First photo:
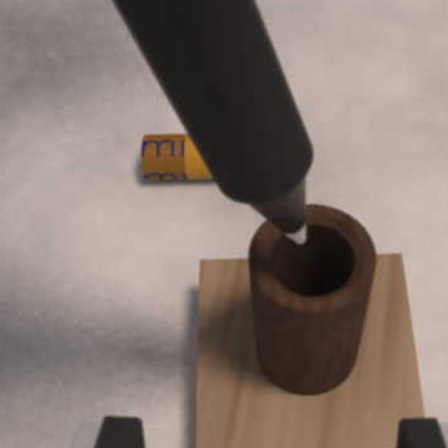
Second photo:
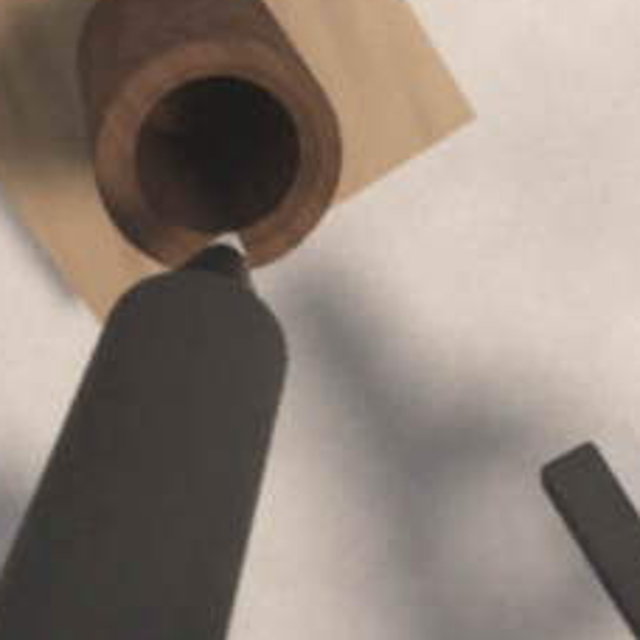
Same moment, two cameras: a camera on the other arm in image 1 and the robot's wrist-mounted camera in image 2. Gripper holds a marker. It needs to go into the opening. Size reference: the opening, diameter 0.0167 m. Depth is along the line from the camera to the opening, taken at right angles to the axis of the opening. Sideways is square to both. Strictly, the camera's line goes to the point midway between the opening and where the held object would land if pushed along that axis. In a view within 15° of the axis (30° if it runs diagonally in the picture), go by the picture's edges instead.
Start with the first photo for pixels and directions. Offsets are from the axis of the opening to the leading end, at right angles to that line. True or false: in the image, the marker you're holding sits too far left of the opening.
True

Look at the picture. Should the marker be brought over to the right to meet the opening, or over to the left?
right

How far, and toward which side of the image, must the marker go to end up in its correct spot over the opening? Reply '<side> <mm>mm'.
right 2.2mm

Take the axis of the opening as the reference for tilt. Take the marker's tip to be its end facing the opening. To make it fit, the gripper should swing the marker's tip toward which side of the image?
Left

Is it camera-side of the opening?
Yes.
